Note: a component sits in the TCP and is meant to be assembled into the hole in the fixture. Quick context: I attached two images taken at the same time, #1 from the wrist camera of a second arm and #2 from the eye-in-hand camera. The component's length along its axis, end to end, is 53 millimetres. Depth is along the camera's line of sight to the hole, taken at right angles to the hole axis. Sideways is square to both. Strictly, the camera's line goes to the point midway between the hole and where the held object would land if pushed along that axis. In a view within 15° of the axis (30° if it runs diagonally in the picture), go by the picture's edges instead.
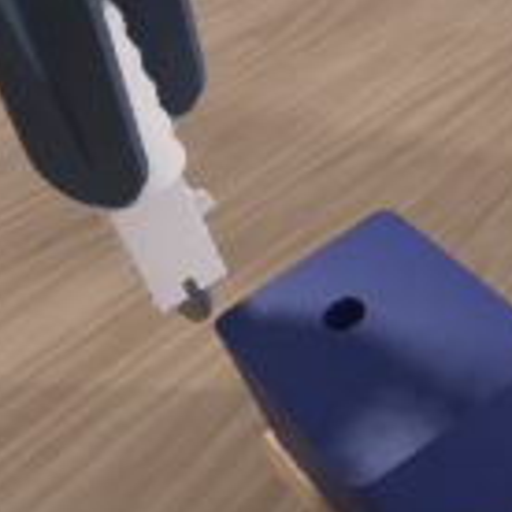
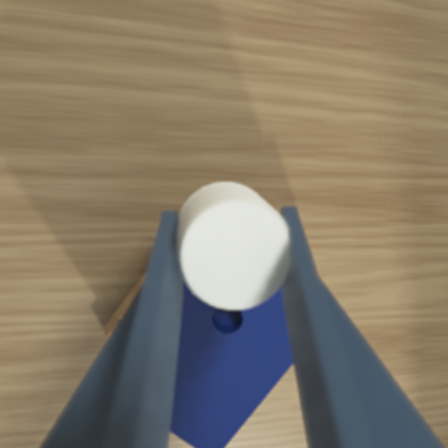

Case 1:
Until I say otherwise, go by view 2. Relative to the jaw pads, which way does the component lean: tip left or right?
left

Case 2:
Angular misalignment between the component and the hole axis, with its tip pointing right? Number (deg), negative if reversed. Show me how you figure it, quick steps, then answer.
Tip at (216, 211)
50 mm back along its center line: (235, 252)
If it were straight, that would be at (212, 260)
The difference has a component of 22.9 px right
At about 6.63 px/mm, that's 22.9 / 6.63 = 3.5 mm
Its back end leans asin(3.5 / 50) = 4° that way, so its tip points left
Answer: -4

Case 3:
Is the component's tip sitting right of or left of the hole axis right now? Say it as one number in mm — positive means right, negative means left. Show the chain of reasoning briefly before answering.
Tip at (216, 211), hole at (227, 319)
Gap along the axis ≈ 0.3 mm
Pushed straight in, it lands at (216, 211)
Its miss has a component of 10.6 px left
Scale that way ≈ 4.45 px/mm
Offset = 10.6 / 4.45 = 2.4 mm
Answer: -2.4

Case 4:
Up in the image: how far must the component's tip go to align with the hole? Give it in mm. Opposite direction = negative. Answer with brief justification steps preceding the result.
Tip at (216, 211), hole at (227, 319)
Gap along the axis ≈ 0.3 mm
Pushed straight in, it lands at (216, 211)
Its miss has a component of 108.0 px up in the image
Scale that way ≈ 4.34 px/mm
Offset = 108.0 / 4.34 = 24.9 mm
Answer: -24.9

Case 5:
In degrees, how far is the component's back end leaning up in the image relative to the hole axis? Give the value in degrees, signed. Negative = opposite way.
1
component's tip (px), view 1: (201, 315)
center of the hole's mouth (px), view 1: (343, 313)
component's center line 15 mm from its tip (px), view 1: (164, 243)
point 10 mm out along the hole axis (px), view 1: (323, 267)
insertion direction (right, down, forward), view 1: [0.31, 0.64, 0.70]
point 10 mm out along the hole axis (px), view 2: (227, 332)
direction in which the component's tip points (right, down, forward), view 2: [-0.09, -0.18, 0.98]
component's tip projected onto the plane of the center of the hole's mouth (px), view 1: (202, 316)
